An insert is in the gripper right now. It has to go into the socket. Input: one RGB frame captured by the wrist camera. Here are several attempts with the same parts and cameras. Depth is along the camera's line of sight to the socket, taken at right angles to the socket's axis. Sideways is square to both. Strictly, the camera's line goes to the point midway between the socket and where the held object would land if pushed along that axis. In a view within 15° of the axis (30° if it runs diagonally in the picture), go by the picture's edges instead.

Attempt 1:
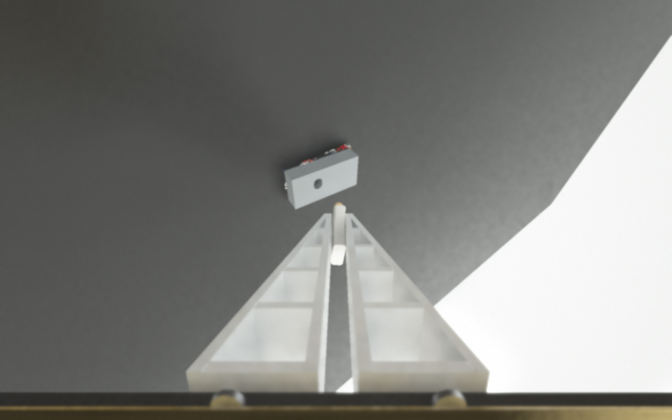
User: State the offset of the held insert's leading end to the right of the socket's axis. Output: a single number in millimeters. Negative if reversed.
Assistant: +0.1
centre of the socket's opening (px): (318, 183)
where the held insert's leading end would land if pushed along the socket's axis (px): (319, 184)

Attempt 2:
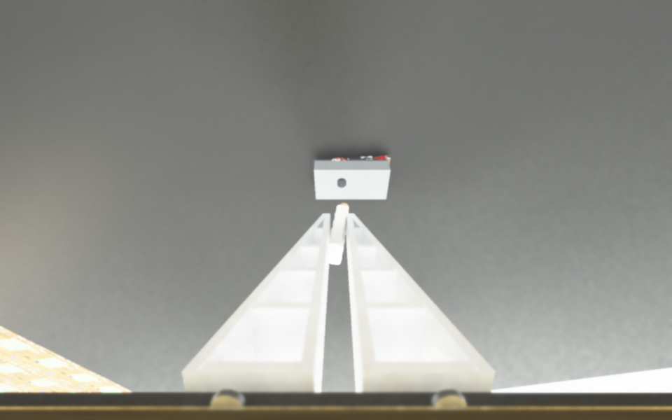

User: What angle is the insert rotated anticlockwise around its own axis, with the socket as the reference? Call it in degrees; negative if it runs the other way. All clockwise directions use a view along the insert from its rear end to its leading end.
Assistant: -0.7

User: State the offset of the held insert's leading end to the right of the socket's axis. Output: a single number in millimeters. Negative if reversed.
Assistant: +1.2
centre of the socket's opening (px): (341, 183)
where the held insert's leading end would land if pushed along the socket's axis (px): (343, 183)

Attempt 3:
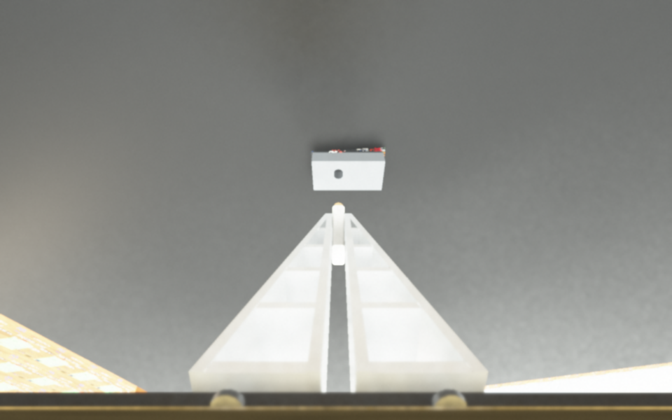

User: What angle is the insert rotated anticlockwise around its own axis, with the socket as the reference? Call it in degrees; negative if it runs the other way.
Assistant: 0.0

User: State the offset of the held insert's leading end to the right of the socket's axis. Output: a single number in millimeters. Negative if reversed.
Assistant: 0.0
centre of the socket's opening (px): (338, 174)
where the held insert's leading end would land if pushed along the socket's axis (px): (338, 174)

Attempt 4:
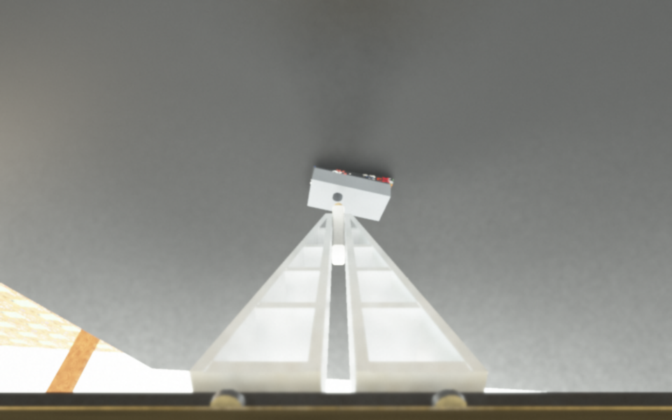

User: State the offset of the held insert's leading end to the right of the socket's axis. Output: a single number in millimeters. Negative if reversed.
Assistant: +1.3
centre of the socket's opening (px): (337, 197)
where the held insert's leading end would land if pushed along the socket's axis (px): (340, 197)

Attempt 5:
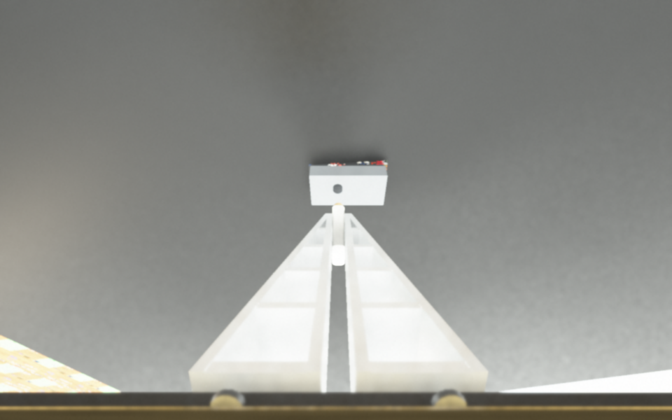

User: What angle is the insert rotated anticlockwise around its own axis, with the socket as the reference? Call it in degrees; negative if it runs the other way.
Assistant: 0.0

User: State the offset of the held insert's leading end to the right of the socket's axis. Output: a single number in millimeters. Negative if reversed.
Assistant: +0.3
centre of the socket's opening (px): (337, 188)
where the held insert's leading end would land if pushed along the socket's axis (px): (338, 188)

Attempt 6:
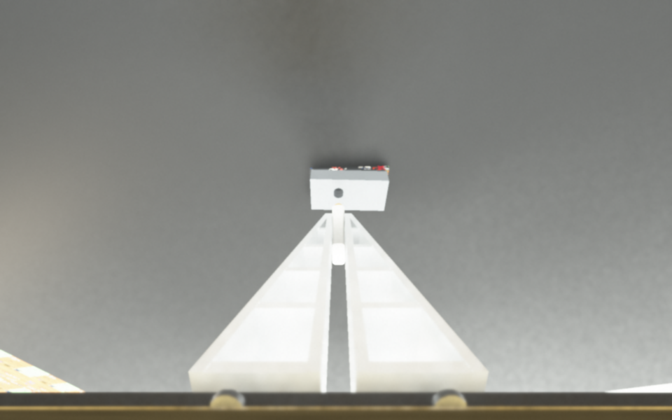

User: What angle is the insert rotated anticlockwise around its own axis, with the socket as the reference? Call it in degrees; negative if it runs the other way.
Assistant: +2.5

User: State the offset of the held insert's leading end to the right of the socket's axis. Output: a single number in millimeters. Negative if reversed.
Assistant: -0.1
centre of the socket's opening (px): (338, 193)
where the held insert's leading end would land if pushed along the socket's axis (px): (338, 193)

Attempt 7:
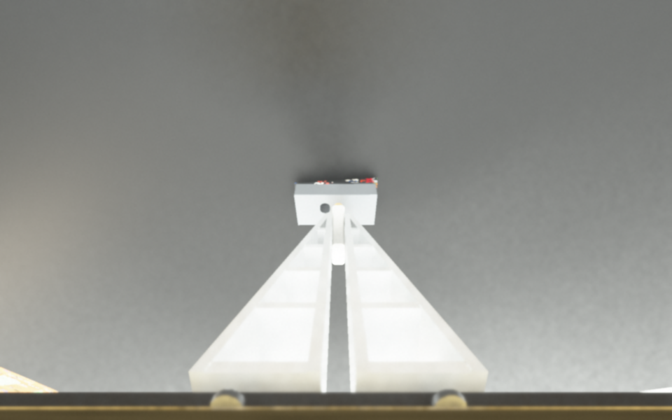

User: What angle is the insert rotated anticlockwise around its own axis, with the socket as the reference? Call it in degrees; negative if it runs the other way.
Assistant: -0.1

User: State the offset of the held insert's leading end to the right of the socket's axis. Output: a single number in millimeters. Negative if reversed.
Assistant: +7.2
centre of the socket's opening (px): (325, 208)
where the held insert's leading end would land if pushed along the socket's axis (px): (338, 207)

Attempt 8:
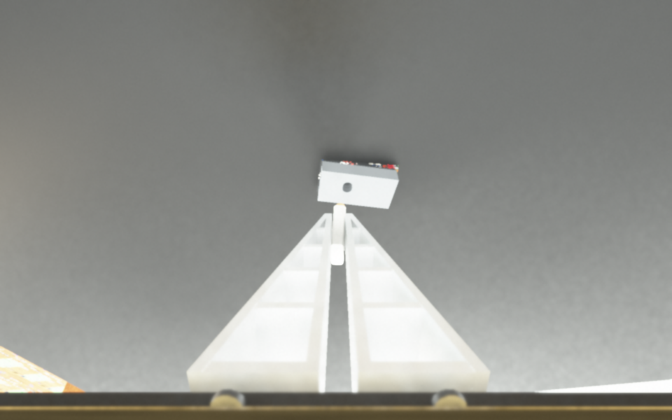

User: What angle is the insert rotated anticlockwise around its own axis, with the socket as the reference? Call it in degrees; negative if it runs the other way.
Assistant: +8.7

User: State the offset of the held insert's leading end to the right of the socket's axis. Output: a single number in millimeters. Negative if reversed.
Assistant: -4.1
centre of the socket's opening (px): (347, 187)
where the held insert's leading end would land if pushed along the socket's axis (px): (340, 189)
